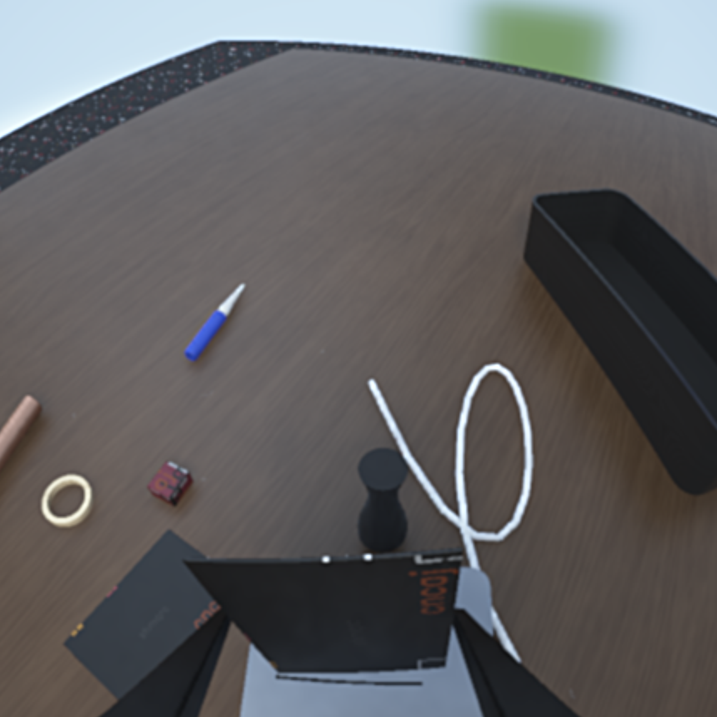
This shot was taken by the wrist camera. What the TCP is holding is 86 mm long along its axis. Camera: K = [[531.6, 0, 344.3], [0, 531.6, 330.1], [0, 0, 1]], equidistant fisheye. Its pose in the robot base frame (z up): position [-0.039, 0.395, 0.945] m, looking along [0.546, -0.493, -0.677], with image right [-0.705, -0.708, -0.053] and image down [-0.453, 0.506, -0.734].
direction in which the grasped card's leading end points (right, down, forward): [0.12, 0.78, 0.62]
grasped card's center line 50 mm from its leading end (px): [341, 622]
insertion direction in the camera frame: [0.05, 0.73, 0.68]
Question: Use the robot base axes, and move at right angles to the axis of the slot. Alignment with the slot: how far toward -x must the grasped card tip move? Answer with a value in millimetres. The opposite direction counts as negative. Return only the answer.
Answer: -5
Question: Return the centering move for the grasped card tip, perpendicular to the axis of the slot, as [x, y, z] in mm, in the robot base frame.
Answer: [4.7, 3.0, 0.0]
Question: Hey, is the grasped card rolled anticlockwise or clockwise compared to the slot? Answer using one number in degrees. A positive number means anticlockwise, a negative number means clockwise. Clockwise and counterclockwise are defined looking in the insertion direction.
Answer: +4
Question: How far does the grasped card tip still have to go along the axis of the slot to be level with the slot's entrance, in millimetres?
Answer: Unclear from nearly end-on: about 18 to 40 mm. A side view would help.
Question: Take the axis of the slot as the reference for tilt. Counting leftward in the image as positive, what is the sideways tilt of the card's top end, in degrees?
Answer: 4°
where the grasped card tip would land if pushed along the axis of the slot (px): [363, 685]
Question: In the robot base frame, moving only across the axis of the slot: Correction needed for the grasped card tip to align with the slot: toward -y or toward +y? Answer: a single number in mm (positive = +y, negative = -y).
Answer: +3
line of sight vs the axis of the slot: 10°
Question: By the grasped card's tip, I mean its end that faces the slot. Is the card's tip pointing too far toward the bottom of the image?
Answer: Yes
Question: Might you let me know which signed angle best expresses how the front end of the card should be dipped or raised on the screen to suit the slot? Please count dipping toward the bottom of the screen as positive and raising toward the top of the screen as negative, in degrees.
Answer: -4°
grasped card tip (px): [360, 671]
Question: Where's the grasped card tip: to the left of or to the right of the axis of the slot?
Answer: right
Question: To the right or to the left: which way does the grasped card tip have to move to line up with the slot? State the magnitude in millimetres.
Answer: left, 5 mm
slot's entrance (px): [348, 682]
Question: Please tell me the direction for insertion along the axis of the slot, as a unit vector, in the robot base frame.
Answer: [0.00, 0.00, -1.00]
